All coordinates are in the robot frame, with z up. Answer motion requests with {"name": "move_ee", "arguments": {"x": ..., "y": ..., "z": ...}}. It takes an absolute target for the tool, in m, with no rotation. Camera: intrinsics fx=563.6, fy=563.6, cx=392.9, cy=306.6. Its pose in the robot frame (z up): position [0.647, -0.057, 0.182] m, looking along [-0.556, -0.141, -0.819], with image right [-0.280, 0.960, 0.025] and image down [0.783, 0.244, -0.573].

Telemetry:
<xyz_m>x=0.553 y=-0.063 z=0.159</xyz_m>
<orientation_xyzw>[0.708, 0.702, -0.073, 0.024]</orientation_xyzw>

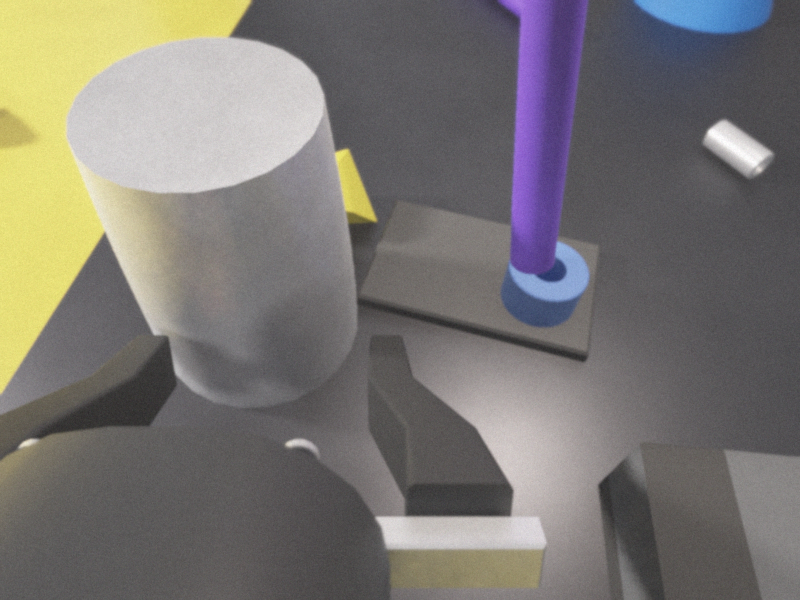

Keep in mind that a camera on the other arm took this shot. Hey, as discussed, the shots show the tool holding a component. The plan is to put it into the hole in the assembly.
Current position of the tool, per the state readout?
x=0.553 y=-0.063 z=0.159
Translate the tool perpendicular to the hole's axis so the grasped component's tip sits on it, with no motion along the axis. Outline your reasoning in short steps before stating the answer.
Now at x=0.553 y=-0.063 z=0.159
Move by x=-0.026 y=0.008 z=0.000
x: 0.553 - 0.026 = 0.527
y: -0.063 + 0.008 = -0.055
z: 0.159 + 0.000 = 0.159
Answer: {"name": "move_ee", "arguments": {"x": 0.527, "y": -0.055, "z": 0.159}}
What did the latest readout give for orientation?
[0.708, 0.702, -0.073, 0.024]
